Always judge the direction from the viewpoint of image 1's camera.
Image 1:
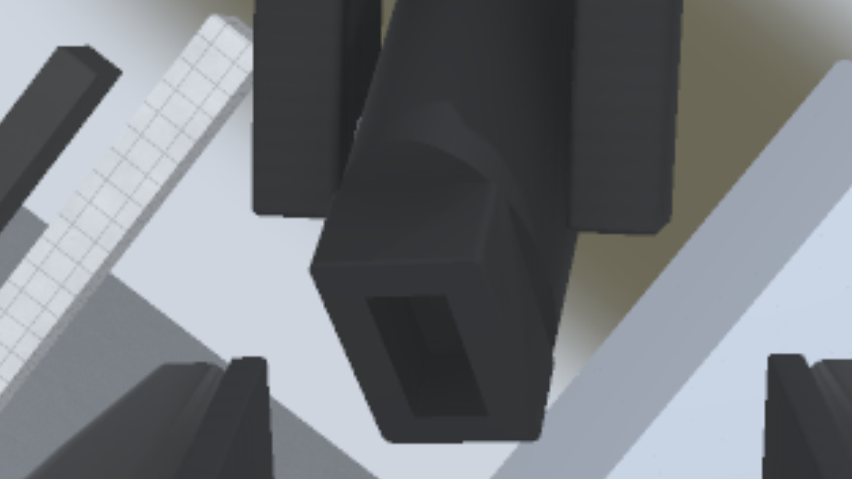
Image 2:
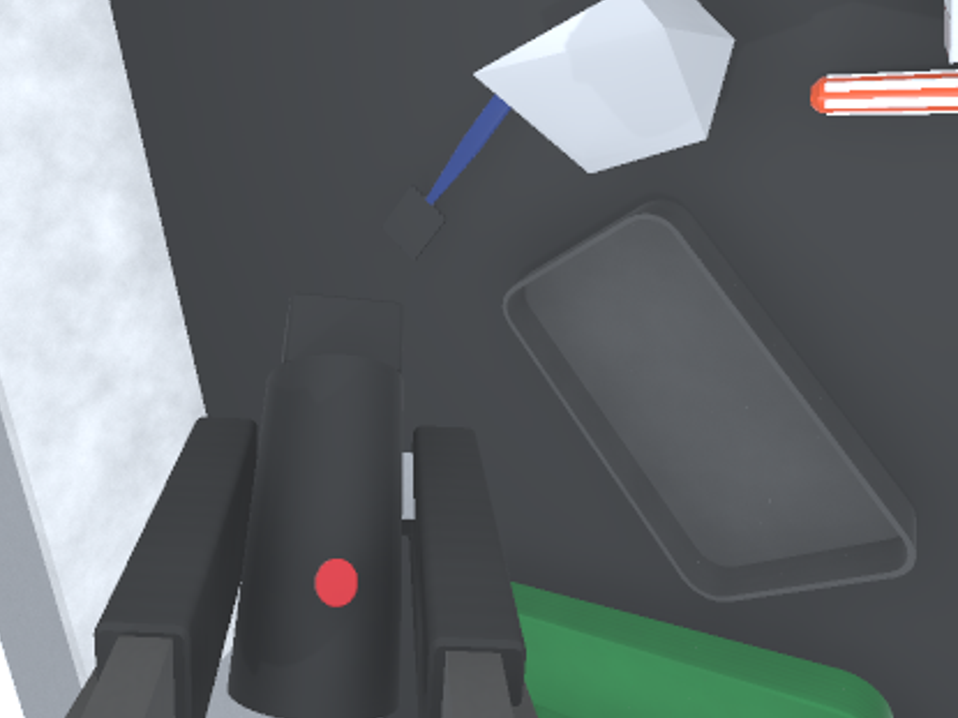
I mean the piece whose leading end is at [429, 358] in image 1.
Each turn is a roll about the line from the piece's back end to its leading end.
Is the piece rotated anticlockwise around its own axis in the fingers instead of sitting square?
yes
